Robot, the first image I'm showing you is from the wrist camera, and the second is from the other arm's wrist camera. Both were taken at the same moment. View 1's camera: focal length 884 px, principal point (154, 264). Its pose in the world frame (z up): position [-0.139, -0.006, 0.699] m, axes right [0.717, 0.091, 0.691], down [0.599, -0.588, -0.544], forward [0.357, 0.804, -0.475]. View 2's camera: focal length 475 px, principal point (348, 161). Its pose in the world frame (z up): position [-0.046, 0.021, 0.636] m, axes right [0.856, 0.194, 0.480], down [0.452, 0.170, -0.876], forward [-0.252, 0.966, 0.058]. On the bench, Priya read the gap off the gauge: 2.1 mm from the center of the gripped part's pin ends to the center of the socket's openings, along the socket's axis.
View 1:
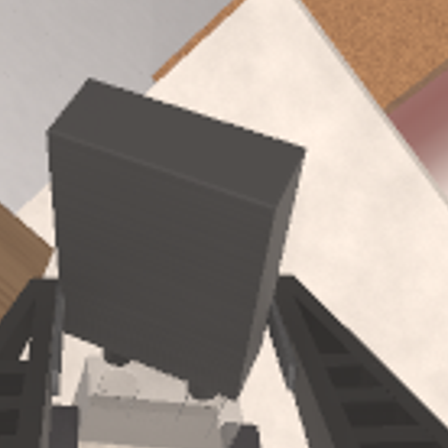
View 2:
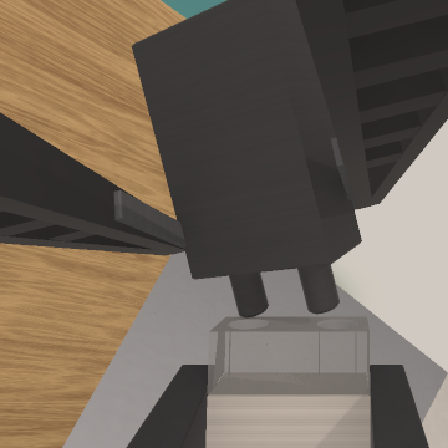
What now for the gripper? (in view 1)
Swing the gripped part's back end 10° right and 13° to the far side, pivoting on its tip. Roll it 28° counterclockwise, as seen from its back end. Move the gripped part 2.1 mm right and 1.6 mm to the near side. Then push it straight in.

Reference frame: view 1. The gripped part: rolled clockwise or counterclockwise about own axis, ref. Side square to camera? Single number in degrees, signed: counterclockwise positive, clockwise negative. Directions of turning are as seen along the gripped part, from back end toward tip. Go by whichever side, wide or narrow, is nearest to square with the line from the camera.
-21

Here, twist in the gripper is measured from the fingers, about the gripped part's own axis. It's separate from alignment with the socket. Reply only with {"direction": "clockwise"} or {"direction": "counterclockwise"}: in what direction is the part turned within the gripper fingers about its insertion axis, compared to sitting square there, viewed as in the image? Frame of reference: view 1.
{"direction": "clockwise"}
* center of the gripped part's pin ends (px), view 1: (160, 370)
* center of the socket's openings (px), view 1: (165, 387)
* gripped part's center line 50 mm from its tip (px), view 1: (173, 185)
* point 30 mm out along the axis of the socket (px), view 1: (213, 274)
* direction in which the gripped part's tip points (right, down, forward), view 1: [-0.03, 0.63, 0.78]
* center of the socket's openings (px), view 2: (293, 323)
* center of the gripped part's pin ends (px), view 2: (288, 310)
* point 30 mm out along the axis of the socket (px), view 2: (294, 171)
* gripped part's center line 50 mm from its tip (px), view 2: (226, 67)
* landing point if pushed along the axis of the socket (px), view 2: (287, 321)
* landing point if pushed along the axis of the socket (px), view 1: (157, 377)
